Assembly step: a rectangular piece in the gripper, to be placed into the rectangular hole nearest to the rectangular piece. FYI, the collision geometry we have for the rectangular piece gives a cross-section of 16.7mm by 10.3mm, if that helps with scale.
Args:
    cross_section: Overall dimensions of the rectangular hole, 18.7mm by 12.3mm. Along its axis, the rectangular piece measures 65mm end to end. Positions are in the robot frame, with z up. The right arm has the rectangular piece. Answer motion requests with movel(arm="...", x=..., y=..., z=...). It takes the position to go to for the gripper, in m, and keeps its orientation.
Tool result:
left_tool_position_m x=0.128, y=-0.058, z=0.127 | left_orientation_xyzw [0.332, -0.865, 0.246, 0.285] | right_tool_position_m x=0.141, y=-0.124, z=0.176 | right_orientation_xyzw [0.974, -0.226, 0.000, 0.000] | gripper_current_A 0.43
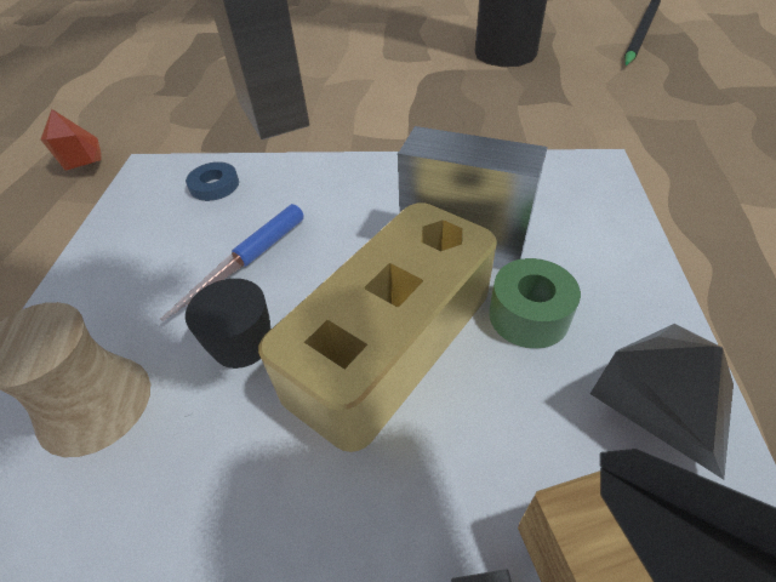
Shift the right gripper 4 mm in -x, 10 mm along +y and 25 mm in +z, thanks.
movel(arm="right", x=0.137, y=-0.114, z=0.201)
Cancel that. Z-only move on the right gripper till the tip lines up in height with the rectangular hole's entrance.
movel(arm="right", x=0.141, y=-0.124, z=0.092)
